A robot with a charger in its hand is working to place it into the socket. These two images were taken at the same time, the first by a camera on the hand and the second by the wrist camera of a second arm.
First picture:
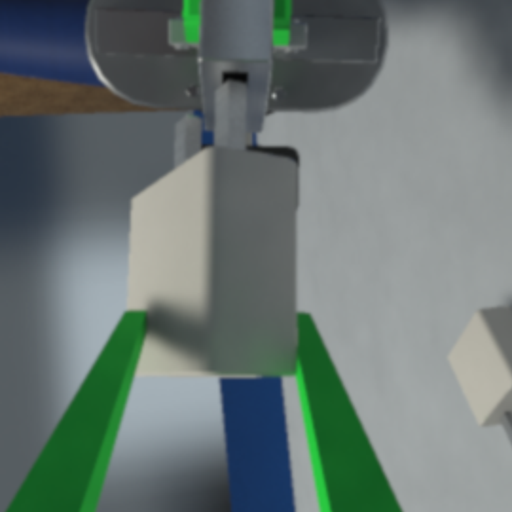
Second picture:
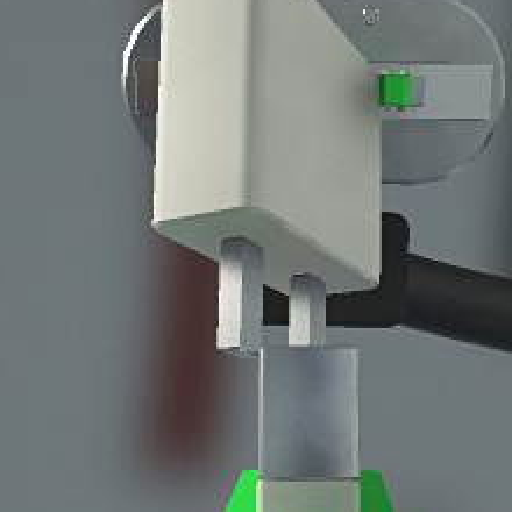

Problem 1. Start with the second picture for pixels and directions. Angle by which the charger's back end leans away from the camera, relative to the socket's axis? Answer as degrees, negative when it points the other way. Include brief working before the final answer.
Leading end at [275, 366]
50 mm back along its center line: [281, 83]
If it were straight, that would be at [278, 83]
The difference has a component of 0.2 px closer to the camera
At about 2.91 px/mm, that's 0.2 / 2.91 = 0.1 mm
Its back end leans asin(0.1 / 50) = 0° that way
Answer: 0
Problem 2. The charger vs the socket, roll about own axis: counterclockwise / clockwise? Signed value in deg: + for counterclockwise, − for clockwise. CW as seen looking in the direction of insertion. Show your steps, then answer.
Across its leading end, its midline runs from [265, 366] to [286, 365]
Matched to the socket, that would run from [263, 365] to [287, 366]
So it's rolled about 27° clockwise
Answer: -27
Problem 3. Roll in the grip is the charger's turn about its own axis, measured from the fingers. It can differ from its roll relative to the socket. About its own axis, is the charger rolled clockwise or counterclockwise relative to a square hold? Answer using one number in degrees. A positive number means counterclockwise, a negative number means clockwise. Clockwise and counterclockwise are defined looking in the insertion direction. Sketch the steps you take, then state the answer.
Across its leading end, its midline runs from [265, 366] to [286, 365]
Square in the fingers, that would run from [263, 365] to [287, 366]
So it's rolled about 27° clockwise
Answer: -27
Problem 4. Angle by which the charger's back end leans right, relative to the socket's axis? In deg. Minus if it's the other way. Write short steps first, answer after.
Leading end at [275, 366]
50 mm back along its center line: [281, 83]
If it were straight, that would be at [278, 83]
The difference has a component of 3.7 px right
At about 5.75 px/mm, that's 3.7 / 5.75 = 0.6 mm
Its back end leans asin(0.6 / 50) = 1° that way, so its leading end points left
Answer: +1
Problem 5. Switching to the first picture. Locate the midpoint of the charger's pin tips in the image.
[208, 103]
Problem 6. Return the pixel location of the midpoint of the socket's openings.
[234, 101]
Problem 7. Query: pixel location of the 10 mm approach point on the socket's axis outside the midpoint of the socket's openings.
[233, 144]
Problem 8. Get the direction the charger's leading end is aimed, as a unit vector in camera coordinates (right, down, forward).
[0.01, -0.98, 0.19]
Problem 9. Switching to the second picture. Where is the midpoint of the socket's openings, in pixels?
[311, 368]
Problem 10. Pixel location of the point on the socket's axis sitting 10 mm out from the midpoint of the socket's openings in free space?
[311, 310]
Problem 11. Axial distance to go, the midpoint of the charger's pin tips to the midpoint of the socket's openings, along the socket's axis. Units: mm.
0.2 mm
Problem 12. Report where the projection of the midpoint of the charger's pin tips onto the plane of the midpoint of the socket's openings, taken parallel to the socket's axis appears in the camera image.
[275, 367]
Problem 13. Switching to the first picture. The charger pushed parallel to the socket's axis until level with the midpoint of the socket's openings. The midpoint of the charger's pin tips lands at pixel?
[208, 102]
